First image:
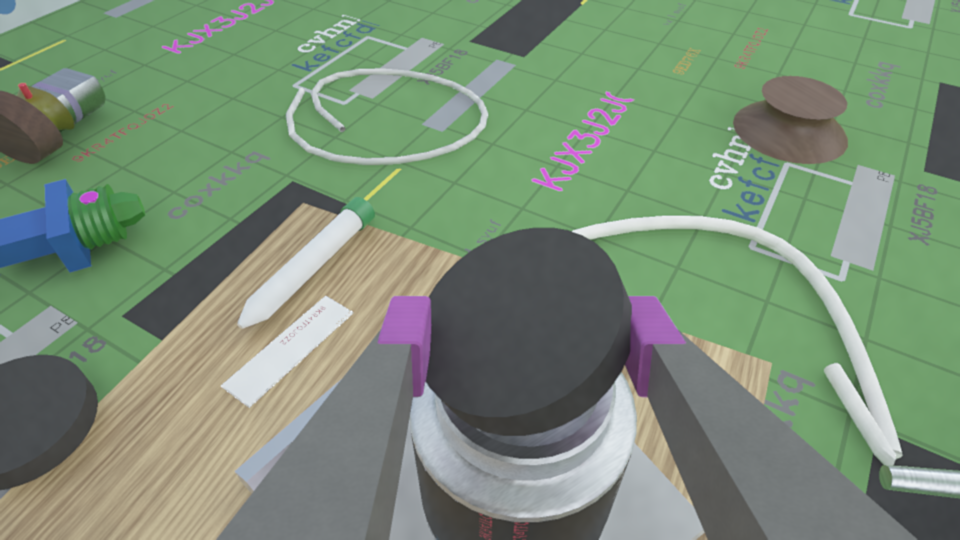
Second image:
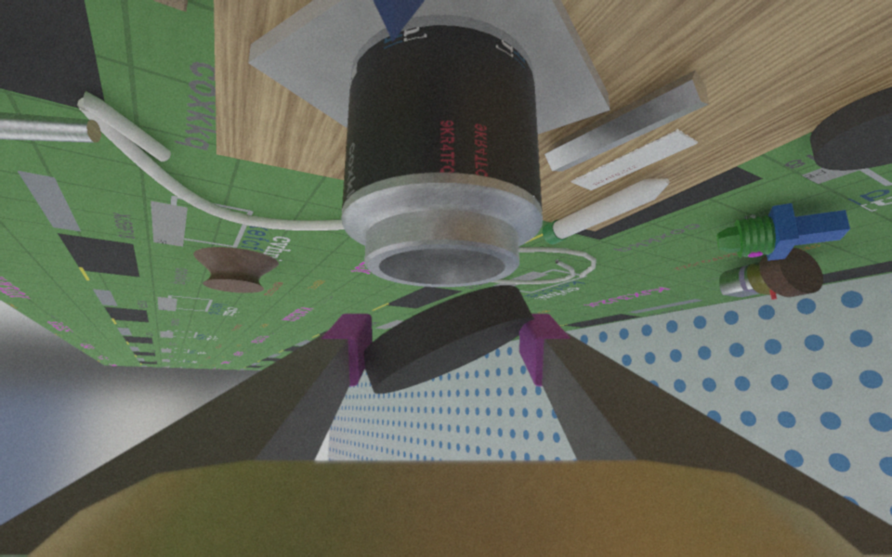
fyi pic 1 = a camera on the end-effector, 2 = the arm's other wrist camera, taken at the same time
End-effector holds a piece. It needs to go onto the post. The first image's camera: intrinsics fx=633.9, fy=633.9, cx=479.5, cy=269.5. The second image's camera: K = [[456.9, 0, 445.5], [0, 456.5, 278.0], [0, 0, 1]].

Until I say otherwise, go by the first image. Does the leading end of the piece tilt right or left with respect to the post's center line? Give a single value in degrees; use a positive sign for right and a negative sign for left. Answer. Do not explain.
23
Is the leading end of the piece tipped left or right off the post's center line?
Right
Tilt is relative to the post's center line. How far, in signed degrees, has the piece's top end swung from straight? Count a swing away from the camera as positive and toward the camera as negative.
-7°
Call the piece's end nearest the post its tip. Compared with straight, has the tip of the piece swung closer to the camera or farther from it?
farther
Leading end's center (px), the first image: [528, 336]
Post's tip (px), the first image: [524, 378]
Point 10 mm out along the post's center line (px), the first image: [526, 357]
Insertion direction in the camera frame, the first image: [0.00, 0.69, 0.73]
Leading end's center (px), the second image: [441, 326]
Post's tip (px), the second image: [442, 268]
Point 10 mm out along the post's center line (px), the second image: [442, 297]
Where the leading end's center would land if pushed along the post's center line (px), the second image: [442, 268]
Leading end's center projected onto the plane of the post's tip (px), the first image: [525, 378]
